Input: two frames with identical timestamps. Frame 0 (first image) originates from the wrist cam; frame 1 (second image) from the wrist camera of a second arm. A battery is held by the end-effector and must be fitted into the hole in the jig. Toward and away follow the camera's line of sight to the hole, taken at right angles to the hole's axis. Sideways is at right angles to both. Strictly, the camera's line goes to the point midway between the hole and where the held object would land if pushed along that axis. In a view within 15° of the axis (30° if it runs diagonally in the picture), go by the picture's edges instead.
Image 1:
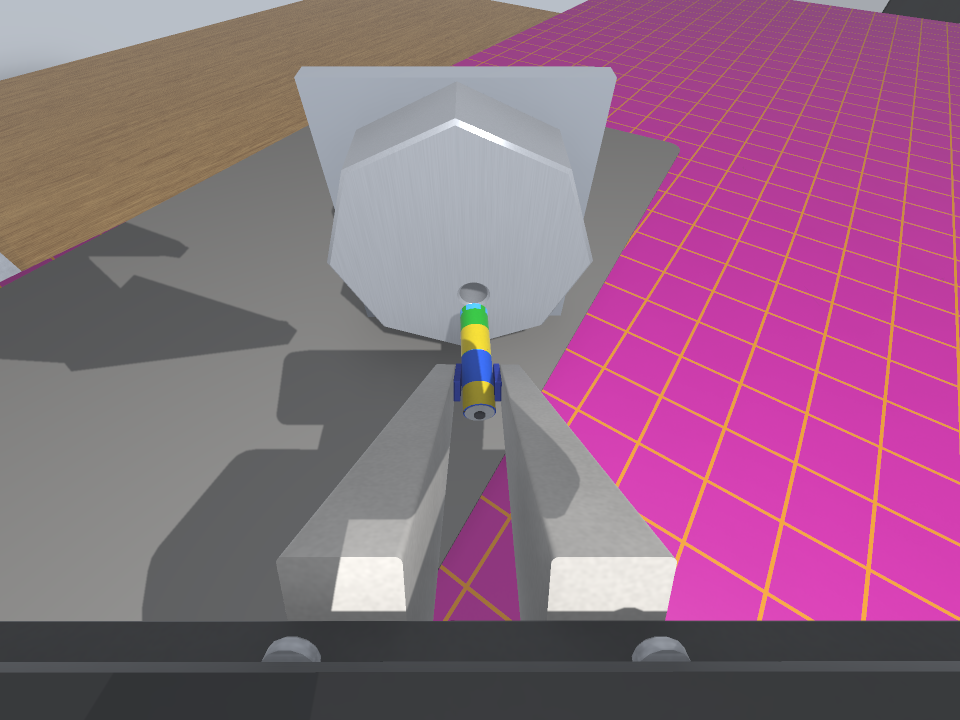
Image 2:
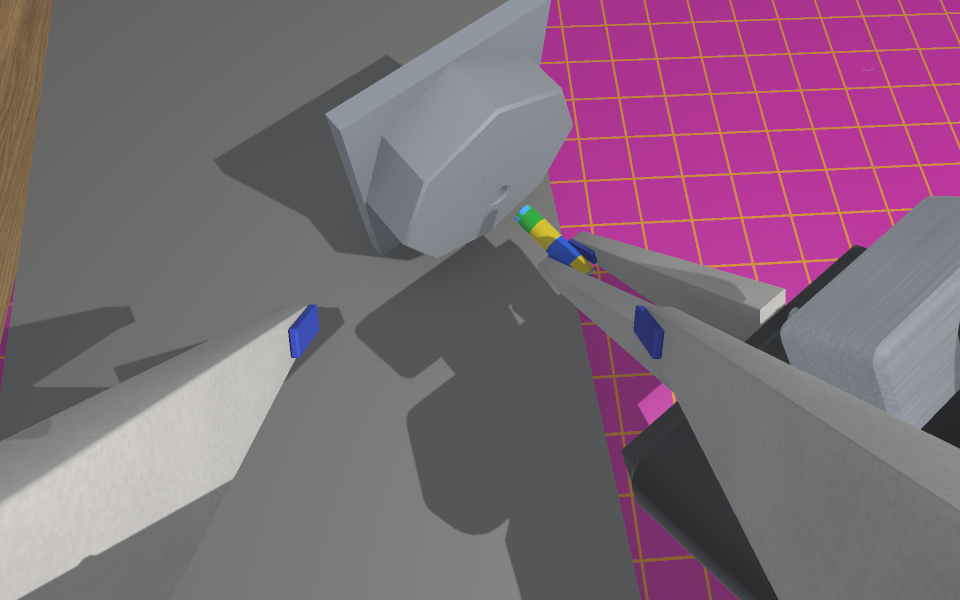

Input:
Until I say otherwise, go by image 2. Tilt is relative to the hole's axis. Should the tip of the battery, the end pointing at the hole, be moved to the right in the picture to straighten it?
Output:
Yes
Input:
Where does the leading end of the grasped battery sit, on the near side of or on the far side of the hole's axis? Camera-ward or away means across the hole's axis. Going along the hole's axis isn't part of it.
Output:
near side
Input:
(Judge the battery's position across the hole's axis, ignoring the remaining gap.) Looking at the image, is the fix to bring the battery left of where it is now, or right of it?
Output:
The fix is to bring it left.
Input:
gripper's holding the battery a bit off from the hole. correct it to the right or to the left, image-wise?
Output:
to the left
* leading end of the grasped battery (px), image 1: (473, 312)
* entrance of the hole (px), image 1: (473, 294)
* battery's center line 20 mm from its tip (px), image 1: (476, 353)
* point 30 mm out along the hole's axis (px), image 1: (474, 351)
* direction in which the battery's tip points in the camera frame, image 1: [-0.05, -0.80, 0.60]
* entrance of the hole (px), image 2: (499, 195)
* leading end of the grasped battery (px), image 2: (522, 212)
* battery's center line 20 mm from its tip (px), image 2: (551, 240)
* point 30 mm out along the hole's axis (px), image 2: (539, 238)
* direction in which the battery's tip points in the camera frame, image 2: [-0.66, -0.71, 0.24]
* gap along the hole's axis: 16.2 mm
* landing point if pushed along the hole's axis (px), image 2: (500, 188)
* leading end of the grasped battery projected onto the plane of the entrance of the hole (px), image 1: (473, 283)
